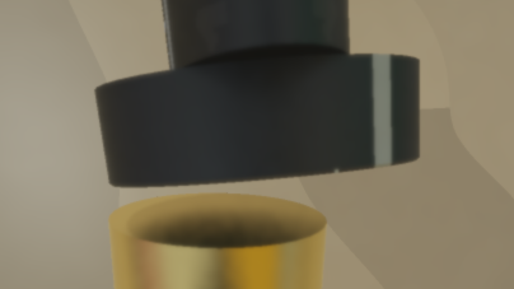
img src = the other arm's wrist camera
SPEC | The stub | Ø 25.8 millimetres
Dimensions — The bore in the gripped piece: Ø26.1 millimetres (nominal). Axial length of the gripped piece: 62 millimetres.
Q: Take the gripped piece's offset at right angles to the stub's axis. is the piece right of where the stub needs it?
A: yes

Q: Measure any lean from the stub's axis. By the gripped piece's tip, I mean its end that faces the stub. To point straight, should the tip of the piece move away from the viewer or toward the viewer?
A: away

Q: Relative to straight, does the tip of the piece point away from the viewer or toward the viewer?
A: toward

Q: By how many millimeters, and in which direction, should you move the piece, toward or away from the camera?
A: 2.4 mm away from the camera

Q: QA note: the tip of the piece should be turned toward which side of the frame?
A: Left

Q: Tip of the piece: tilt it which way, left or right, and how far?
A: 6° to the left
